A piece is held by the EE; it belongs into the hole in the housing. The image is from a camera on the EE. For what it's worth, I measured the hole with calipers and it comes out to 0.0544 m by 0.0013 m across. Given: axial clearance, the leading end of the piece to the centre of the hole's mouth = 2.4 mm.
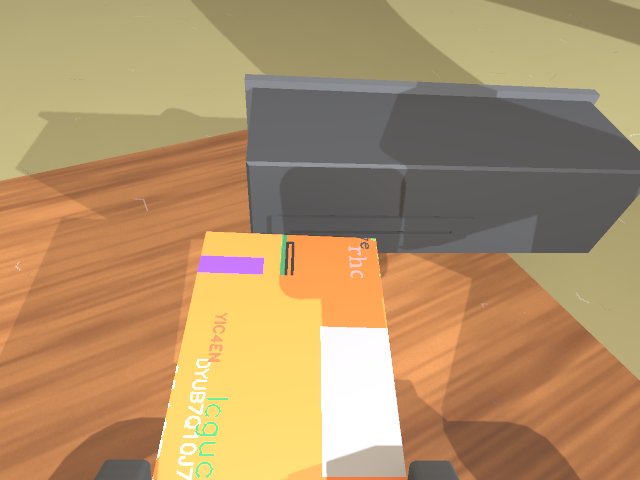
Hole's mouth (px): (372, 232)
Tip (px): (292, 235)
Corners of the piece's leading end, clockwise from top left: (210, 231), (371, 237), (371, 239), (211, 233)
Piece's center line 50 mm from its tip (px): (285, 394)
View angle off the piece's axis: 50°
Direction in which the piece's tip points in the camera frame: [-0.01, -0.78, 0.63]
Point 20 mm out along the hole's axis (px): (382, 281)
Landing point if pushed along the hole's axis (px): (292, 230)
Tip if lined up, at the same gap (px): (373, 237)

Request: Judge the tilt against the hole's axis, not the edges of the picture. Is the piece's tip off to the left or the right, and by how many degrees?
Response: The right, 3°

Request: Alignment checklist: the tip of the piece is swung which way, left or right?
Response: right

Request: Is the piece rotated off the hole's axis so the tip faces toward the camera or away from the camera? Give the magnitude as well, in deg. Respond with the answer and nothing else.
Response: Toward, 3°

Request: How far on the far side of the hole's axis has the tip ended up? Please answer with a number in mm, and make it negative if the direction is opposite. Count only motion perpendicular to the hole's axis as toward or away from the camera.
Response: -6

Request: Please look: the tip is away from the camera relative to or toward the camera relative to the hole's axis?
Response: Toward
